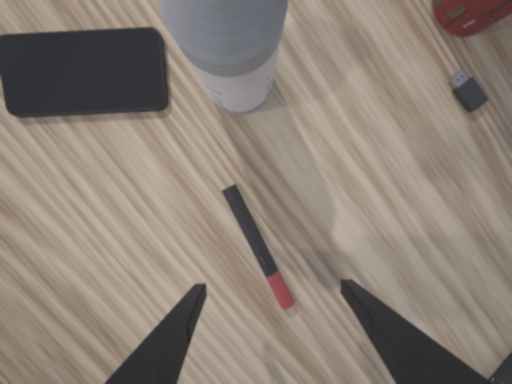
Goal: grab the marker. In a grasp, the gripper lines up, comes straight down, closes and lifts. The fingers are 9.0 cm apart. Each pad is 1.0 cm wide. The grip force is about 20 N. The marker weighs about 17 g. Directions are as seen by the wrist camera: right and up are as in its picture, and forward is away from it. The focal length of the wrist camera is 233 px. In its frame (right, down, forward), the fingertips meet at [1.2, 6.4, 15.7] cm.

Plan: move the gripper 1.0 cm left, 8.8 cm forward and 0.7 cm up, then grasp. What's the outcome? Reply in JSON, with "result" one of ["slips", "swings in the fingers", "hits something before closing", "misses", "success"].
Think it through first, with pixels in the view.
Open fingertips: [214, 247] and [300, 245]
Their height above the table: 0.5 cm
Way in: clear.
The fingers overlap it by 1.1 cm from their tips.
Width at the pads: 2.1 cm
Once gripped, the pads press on it head-on.
Weight: about 17 g
Center of mass: [259, 247], 0.1 cm horizontally from the middle of where it's gripped
The pads can hold that.
Answer: {"result": "success"}

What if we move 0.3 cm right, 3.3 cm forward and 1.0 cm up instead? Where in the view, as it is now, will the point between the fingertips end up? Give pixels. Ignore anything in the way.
[274, 258]

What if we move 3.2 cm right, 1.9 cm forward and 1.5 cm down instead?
[313, 296]

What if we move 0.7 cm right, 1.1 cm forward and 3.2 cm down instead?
[281, 325]

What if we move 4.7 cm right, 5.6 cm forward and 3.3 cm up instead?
[320, 226]
